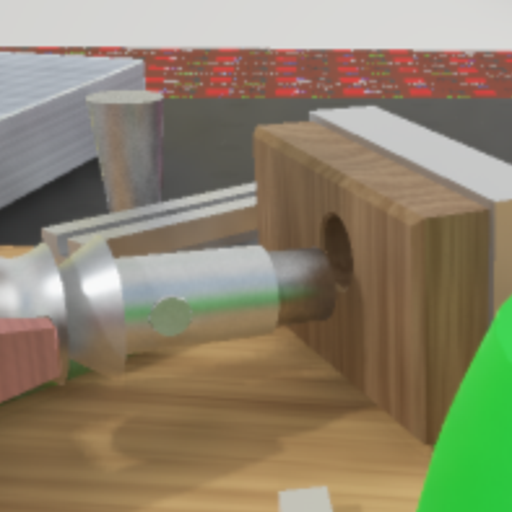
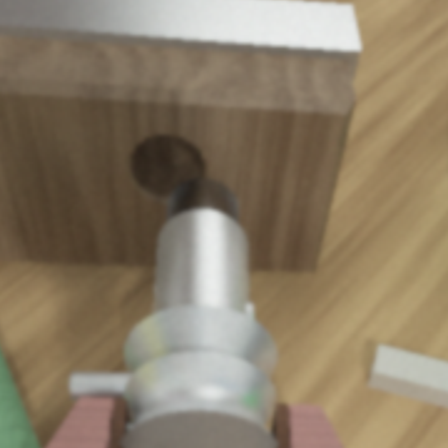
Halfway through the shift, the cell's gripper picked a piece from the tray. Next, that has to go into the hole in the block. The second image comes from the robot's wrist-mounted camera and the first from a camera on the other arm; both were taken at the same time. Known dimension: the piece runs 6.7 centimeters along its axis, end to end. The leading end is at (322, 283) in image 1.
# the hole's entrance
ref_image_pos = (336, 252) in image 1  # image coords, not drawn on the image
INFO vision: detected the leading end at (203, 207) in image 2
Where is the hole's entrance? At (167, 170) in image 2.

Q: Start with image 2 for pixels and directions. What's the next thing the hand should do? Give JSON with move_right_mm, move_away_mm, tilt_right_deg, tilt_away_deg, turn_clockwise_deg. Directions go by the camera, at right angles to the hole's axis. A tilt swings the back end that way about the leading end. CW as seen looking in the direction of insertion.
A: {"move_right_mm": -8.2, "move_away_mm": -3.8, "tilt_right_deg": 1, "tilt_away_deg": 3, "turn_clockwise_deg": 0}

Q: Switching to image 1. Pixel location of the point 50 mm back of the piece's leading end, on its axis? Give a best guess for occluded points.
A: (79, 311)

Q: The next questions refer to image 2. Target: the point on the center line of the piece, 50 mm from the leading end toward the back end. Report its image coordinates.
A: (200, 380)

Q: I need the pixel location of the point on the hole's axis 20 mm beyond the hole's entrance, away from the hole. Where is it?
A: (164, 232)

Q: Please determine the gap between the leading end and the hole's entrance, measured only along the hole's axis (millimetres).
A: 6.9 mm

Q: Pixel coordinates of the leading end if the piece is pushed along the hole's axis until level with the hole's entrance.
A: (203, 187)

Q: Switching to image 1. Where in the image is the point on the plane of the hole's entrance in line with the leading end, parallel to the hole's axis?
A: (351, 279)

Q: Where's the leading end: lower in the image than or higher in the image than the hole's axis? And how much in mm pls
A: lower, 6.5 mm

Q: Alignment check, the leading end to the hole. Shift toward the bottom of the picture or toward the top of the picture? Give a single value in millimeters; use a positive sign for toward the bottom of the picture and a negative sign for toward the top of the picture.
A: -6.5
